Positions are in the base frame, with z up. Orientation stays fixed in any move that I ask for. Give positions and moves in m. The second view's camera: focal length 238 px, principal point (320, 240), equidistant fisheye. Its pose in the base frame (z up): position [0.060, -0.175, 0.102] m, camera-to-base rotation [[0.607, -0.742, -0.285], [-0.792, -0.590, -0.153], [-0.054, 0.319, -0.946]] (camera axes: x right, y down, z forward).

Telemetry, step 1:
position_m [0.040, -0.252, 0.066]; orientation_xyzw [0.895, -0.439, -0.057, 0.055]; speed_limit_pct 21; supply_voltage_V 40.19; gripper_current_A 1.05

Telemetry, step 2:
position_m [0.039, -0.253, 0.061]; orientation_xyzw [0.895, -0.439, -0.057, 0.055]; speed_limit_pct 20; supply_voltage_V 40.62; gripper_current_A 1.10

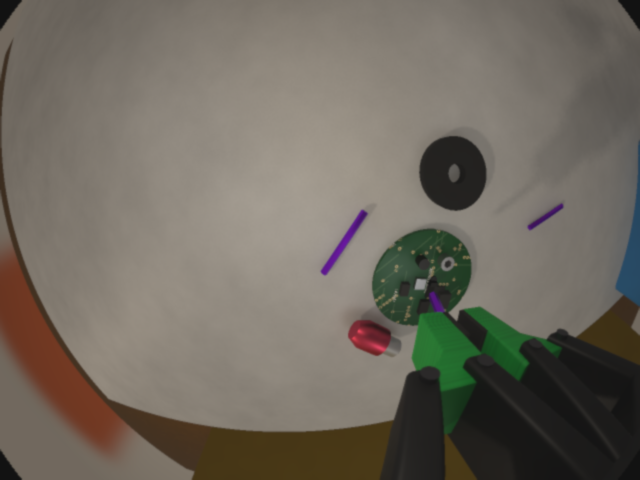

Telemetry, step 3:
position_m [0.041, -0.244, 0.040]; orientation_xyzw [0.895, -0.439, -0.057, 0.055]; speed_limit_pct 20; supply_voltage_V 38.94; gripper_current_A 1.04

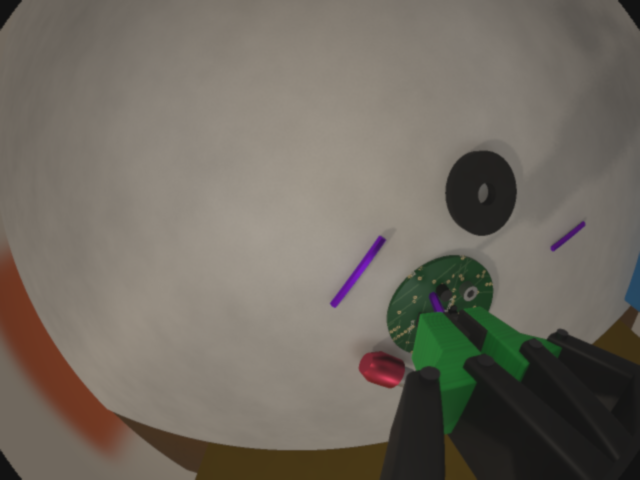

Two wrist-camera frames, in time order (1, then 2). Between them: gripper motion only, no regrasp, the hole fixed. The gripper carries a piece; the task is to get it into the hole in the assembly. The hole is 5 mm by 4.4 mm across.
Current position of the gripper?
[0.041, -0.244, 0.040]

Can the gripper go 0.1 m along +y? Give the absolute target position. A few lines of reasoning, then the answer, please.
Now at [0.041, -0.244, 0.040]
Move by [0.000, 0.100, 0.000]
x: 0.041 + 0.000 = 0.041
y: -0.244 + 0.100 = -0.144
z: 0.040 + 0.000 = 0.040
=> [0.041, -0.144, 0.040]

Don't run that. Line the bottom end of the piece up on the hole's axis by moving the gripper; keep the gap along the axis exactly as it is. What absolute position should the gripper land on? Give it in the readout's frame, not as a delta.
[0.054, -0.264, 0.040]
